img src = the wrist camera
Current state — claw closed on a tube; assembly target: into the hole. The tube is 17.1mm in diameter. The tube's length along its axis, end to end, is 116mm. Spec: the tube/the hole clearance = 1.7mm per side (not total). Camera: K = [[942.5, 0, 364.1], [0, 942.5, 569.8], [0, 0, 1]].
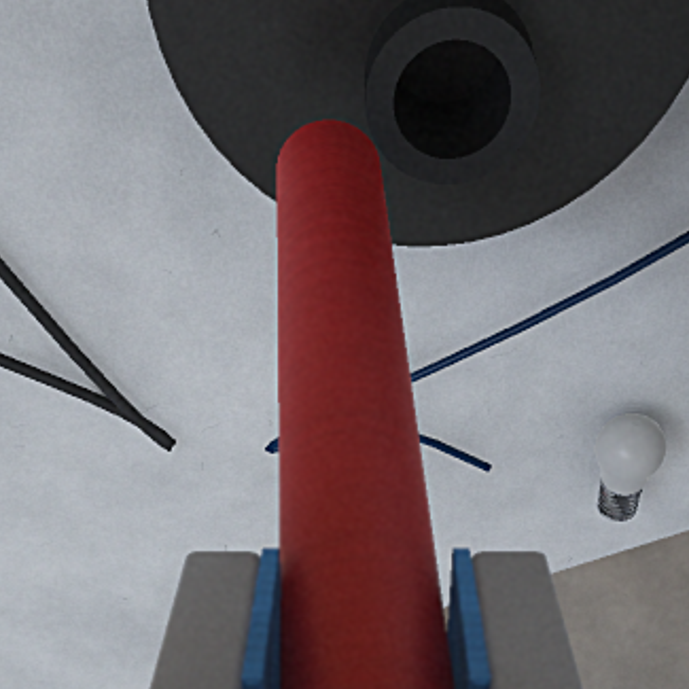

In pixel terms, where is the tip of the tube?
(328, 171)
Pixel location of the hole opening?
(452, 102)
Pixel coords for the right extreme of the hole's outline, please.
(511, 98)
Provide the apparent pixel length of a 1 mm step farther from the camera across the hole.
5.8
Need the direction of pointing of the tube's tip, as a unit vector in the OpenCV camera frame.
[-0.06, -0.78, 0.63]
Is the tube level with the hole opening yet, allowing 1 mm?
no
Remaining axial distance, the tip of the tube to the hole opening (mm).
17.9 mm
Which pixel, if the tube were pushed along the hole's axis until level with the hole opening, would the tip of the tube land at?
(331, 119)
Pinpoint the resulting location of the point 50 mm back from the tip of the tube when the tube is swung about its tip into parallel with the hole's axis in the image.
(319, 367)
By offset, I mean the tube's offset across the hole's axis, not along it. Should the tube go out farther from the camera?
No
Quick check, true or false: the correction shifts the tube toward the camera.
True
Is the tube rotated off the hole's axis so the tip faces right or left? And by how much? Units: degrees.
left, 4 degrees
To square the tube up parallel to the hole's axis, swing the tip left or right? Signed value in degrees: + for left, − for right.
-4
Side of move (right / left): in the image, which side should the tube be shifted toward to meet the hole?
Right
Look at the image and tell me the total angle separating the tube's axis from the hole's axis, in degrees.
4 degrees
